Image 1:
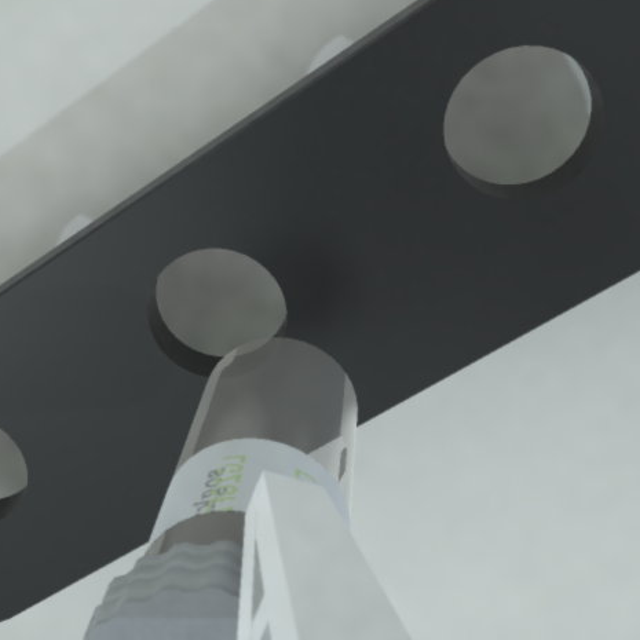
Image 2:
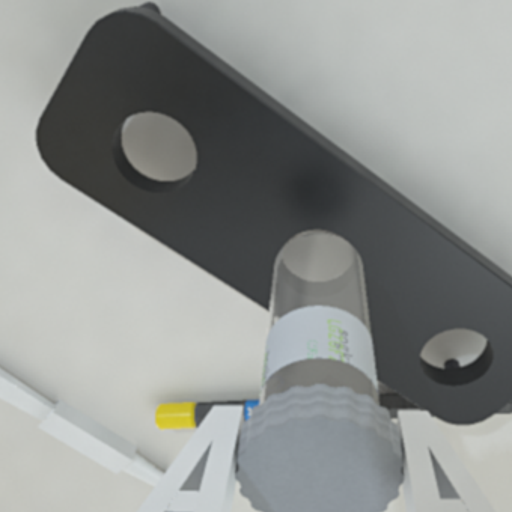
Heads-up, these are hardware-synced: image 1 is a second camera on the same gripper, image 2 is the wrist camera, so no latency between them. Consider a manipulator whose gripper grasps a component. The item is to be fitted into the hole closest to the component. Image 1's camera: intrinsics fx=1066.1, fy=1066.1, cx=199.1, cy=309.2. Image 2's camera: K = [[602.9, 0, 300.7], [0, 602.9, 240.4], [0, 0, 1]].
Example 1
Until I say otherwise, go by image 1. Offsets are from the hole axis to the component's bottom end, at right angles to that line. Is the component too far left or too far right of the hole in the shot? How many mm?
Right, 10.2 mm
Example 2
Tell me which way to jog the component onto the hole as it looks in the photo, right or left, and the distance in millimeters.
Left, 10.2 millimeters
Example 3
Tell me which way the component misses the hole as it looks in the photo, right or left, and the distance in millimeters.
Right, 10.2 millimeters
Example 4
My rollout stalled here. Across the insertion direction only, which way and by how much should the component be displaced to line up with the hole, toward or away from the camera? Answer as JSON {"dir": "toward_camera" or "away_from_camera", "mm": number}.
{"dir": "toward_camera", "mm": 1.8}
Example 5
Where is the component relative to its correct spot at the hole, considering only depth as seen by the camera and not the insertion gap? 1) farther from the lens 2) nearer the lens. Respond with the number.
1
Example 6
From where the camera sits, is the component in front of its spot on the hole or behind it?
behind
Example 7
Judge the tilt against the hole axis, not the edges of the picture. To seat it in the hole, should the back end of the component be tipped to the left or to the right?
right
